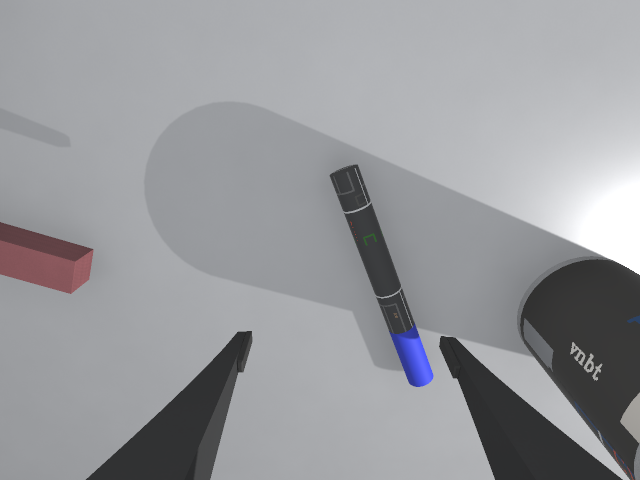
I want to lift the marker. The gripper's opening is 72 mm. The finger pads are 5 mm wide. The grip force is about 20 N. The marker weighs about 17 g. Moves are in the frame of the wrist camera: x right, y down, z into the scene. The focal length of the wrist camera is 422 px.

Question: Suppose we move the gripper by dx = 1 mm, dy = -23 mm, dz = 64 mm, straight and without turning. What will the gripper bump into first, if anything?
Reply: Nothing

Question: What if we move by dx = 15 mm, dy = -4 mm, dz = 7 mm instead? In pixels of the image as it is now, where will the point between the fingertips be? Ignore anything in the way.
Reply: [381, 323]

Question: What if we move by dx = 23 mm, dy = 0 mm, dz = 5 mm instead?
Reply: [404, 335]

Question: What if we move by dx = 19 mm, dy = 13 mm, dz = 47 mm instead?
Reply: [379, 343]

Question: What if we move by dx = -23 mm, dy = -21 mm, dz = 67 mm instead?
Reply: [295, 270]
